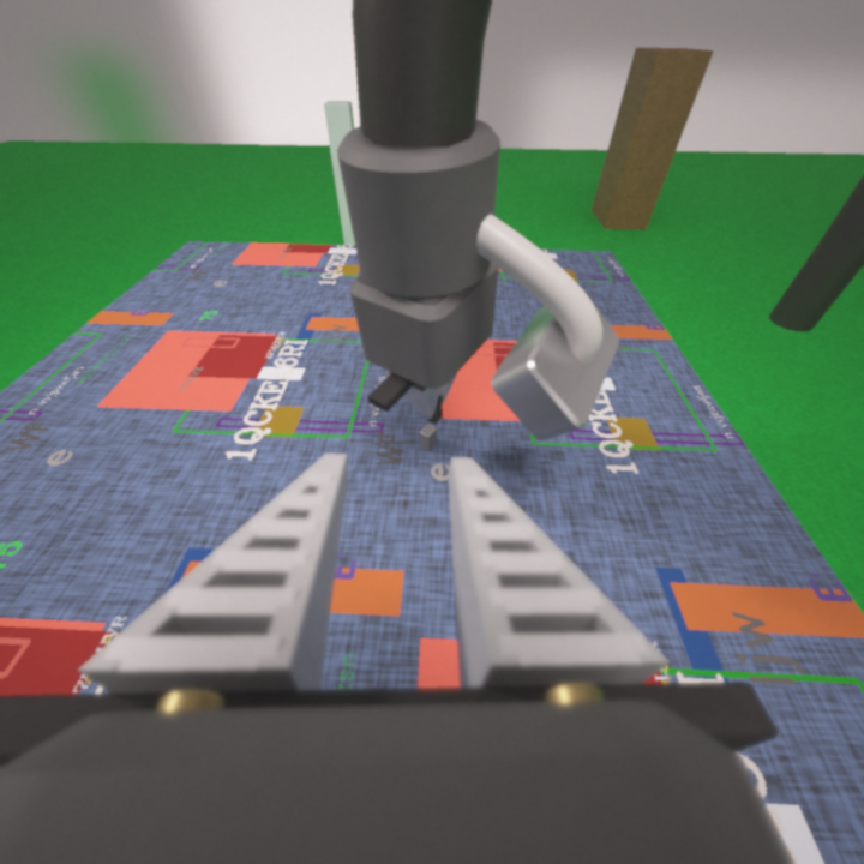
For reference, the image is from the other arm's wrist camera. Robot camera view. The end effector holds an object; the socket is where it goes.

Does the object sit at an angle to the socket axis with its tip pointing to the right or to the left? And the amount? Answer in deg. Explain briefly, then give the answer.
Tip at [435, 424]
10 mm back along its center line: [435, 414]
If it were straight, that would be at [435, 413]
The difference has a component of 0.7 px to the left
At about 1.51 px/mm, that's 0.7 / 1.51 = 0.5 mm
Its upper end leans asin(0.5 / 10) = 3° that way, so its tip points to the right
So: Right, 3 degrees
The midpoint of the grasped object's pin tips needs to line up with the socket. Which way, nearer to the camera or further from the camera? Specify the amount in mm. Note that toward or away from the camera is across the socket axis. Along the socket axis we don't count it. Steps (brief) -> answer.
Tip at [435, 424], socket at [428, 429]
Gap along the axis ≈ 9.1 mm
Pushed straight in, it lands at [435, 433]
Its miss has a component of 3.8 px nearer to the camera
Scale that way ≈ 1.03 px/mm
Offset = 3.8 / 1.03 = 3.7 mm
So: Further, 3.7 mm
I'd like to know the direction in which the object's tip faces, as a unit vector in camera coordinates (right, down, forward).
[0.04, 0.63, 0.77]
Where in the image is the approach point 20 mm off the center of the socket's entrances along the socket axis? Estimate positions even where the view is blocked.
[428, 409]
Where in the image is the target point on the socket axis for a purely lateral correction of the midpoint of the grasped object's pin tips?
[428, 420]
